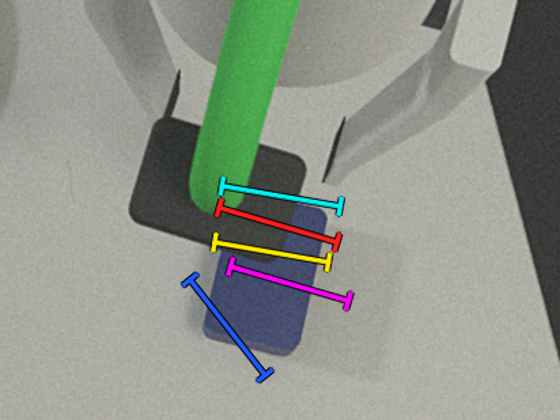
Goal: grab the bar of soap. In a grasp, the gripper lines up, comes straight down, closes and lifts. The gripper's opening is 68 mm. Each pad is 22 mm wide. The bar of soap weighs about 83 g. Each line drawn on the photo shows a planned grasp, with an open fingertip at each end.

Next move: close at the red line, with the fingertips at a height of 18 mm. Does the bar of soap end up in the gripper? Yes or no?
Yes
